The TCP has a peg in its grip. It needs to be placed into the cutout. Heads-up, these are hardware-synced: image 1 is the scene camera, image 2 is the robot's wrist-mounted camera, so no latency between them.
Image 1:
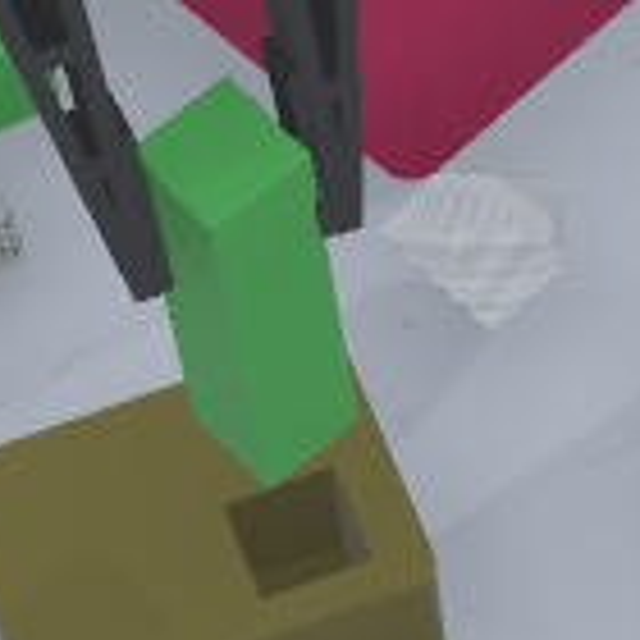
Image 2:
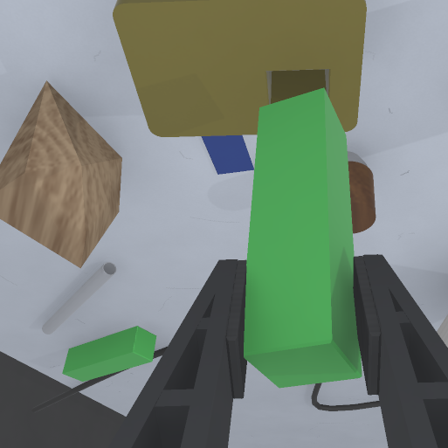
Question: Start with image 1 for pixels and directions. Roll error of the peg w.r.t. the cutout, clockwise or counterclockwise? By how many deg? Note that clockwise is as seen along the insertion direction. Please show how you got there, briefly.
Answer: Across its tip, its midline runs from (234, 452) to (318, 385)
Matched to the cutout, that would run from (224, 438) to (328, 400)
So it's rolled about 20° counterclockwise
So: 20° counterclockwise
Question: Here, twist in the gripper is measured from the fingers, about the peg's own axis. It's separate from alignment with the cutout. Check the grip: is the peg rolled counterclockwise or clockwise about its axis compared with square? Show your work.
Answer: Across its tip, its midline runs from (234, 452) to (318, 385)
Square in the fingers, that would run from (224, 438) to (328, 400)
So it's rolled about 20° counterclockwise
So: Counterclockwise
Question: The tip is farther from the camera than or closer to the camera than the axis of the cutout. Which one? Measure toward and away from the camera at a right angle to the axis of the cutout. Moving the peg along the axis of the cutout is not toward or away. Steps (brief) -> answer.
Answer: Image 1: tip at (276, 419), cutout at (296, 531)
Image 2: tip at (303, 120), cutout at (298, 95)
Let g be the gap along the axis, d the offset away from image 1's camera, and s the offset to the right in image 1
s ≈ -0.1 mm
In image 1 it looks 17.6 mm out along the axis: 0.52 g + 0.85 d = 17.6
In image 2 it looks 7.0 mm out along the axis: 0.65 g - 0.75 d + 0.14 s = 7.0
Solving: g = 20.3 mm, d = 8.3 mm
So: Farther
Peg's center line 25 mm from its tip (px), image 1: (257, 329)
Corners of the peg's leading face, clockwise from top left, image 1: (198, 417), (282, 351), (354, 420), (270, 488)
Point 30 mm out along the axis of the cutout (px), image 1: (279, 429)
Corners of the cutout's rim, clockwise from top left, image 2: (266, 72), (329, 69), (327, 116), (270, 118)
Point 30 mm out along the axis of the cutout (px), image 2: (299, 166)
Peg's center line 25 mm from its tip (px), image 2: (303, 189)
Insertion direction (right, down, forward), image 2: [0.01, -0.77, 0.64]
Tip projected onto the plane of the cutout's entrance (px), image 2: (302, 74)
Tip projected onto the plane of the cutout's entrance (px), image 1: (288, 487)
